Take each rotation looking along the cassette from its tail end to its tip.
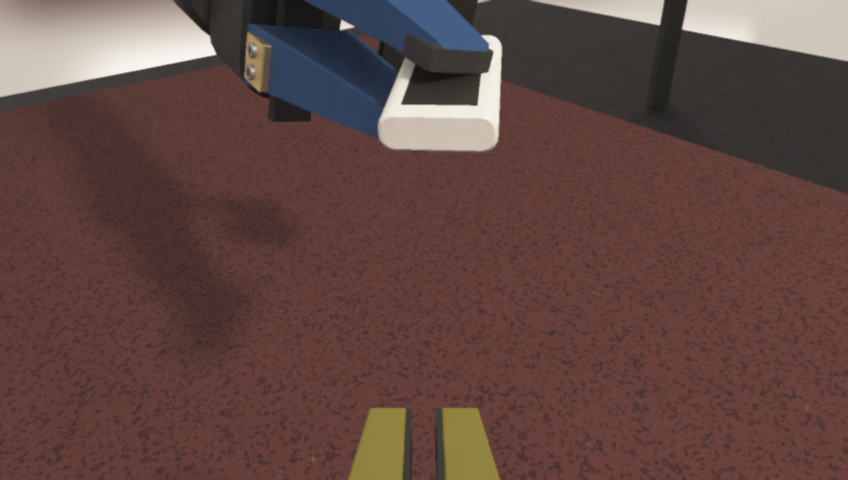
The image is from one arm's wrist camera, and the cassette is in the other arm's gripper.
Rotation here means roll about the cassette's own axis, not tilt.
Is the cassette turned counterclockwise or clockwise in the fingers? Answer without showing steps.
clockwise
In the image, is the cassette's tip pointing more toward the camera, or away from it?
toward
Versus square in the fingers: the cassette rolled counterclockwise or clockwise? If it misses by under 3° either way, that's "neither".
clockwise
